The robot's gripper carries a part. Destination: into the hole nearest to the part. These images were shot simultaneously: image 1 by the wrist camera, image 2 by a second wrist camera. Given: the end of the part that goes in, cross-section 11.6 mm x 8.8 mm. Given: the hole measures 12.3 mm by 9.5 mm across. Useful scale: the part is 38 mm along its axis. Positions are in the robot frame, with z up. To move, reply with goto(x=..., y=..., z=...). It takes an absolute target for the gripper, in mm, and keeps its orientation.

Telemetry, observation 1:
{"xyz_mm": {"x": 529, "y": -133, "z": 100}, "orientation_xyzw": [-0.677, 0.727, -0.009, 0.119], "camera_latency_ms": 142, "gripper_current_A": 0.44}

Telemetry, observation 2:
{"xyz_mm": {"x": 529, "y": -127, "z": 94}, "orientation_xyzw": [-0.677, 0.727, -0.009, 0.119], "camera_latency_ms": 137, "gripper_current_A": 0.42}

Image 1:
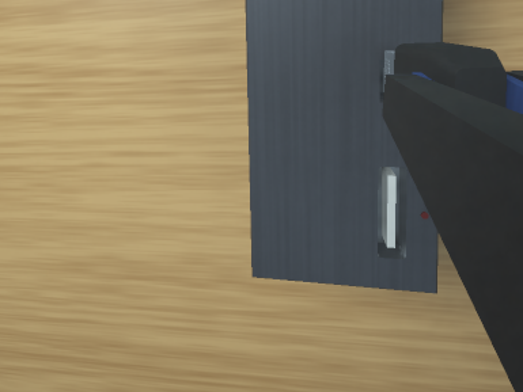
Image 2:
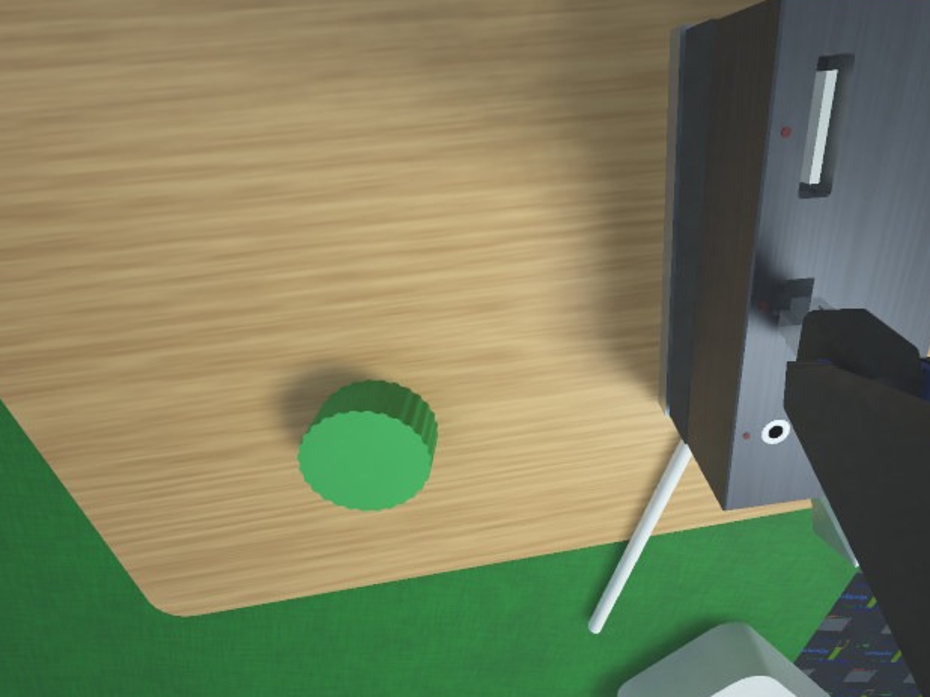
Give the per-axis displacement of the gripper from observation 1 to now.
{"x": 0, "y": 6, "z": -6}
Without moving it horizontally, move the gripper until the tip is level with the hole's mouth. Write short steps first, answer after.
Now at {"x": 529, "y": -127, "z": 94}
Move by {"x": 0, "y": 0, "z": -3}
x: 529 + 0 = 529
y: -127 + 0 = -127
z: 94 - 3 = 91
Answer: goto(x=529, y=-127, z=91)
